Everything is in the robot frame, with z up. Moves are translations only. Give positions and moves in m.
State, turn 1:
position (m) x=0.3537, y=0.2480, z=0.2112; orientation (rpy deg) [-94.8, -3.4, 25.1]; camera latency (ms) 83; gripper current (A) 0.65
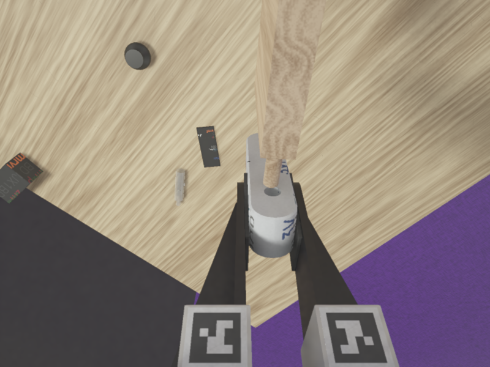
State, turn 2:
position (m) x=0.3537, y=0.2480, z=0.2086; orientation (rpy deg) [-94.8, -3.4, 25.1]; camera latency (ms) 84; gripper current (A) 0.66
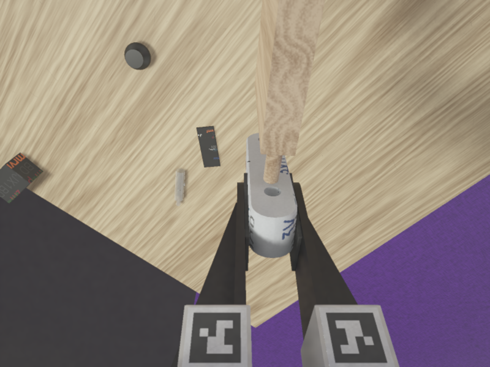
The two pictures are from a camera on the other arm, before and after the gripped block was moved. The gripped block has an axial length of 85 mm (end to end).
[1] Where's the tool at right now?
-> x=0.3537, y=0.2480, z=0.2086
